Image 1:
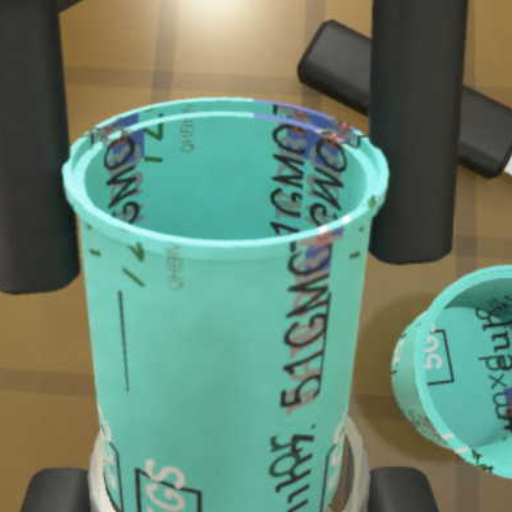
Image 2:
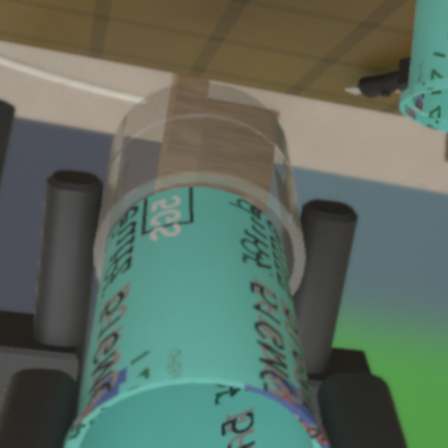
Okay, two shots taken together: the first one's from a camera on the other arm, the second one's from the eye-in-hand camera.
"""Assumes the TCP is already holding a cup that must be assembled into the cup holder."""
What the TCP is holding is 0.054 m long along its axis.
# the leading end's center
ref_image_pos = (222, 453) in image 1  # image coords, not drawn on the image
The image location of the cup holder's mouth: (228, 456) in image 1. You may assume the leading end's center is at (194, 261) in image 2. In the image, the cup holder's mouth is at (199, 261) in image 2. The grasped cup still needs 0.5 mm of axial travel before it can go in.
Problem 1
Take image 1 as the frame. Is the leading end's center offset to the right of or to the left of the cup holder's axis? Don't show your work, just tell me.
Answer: Left
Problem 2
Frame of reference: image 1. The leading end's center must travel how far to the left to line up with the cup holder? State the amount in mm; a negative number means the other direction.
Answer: -1
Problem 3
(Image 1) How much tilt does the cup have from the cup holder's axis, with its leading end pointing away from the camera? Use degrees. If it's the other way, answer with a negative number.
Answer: 0
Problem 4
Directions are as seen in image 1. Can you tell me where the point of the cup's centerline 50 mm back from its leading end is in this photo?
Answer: (225, 185)
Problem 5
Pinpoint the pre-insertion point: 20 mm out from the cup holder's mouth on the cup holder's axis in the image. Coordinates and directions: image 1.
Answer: (228, 361)
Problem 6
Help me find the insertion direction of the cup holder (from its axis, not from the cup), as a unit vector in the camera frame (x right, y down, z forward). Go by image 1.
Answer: [0.01, 0.89, 0.45]
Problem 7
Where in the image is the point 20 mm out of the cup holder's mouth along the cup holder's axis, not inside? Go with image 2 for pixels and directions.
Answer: (198, 328)
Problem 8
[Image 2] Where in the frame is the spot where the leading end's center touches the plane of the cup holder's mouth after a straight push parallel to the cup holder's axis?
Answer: (194, 260)
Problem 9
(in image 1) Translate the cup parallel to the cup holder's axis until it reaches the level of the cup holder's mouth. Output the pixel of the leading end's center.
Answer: (222, 455)
